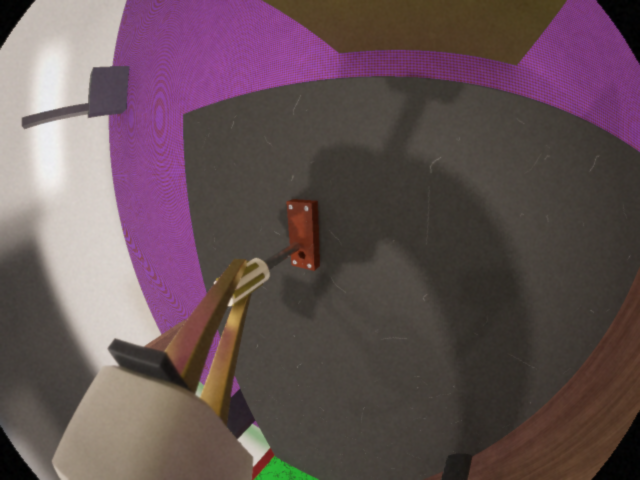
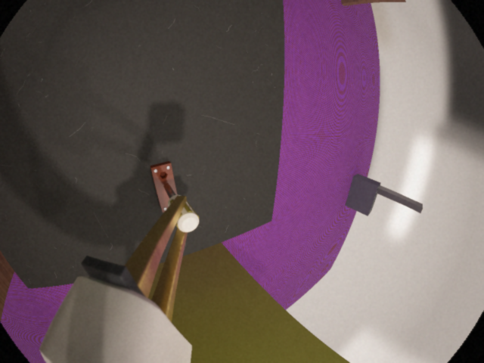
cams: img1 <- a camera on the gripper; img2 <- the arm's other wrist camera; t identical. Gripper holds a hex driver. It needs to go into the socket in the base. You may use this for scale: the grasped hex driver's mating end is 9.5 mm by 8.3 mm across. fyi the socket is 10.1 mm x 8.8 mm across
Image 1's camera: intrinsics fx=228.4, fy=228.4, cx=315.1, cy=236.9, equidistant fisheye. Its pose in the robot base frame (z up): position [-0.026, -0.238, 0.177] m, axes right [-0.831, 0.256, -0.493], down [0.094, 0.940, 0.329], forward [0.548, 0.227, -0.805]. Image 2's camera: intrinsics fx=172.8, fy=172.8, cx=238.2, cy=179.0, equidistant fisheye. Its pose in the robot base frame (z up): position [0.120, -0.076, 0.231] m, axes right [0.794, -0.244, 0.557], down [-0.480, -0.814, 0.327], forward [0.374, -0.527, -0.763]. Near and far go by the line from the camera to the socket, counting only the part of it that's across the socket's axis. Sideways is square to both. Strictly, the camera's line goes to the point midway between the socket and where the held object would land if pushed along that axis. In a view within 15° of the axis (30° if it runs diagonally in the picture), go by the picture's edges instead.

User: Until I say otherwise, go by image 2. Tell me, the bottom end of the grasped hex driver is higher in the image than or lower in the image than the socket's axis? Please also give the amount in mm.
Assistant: lower, 14 mm
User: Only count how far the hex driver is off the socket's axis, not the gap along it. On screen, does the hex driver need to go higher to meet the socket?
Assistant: Yes
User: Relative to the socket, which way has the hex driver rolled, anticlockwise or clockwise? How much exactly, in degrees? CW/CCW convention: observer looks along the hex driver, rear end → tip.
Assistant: Hard to tell from this view: probably between 16.0° clockwise and 15.0° anticlockwise. A closer look or another angle would help.
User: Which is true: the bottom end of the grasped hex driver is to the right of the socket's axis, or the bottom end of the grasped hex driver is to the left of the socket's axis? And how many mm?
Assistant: right, 1 mm
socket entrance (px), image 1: (301, 255)
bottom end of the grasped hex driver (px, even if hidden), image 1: (297, 245)
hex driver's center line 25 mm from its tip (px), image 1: (282, 255)
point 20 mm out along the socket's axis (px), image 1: (290, 263)
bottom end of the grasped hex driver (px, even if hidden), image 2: (166, 185)
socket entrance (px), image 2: (163, 175)
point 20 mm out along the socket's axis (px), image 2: (166, 180)
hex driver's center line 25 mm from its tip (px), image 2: (170, 192)
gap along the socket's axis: 6 mm
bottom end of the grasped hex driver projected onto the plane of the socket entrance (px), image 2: (165, 184)
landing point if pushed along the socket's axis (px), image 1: (300, 243)
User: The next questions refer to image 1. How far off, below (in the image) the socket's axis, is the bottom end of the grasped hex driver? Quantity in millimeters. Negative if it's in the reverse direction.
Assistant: -11
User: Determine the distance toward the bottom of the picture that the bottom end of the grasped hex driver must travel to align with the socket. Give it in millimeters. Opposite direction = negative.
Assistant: 11
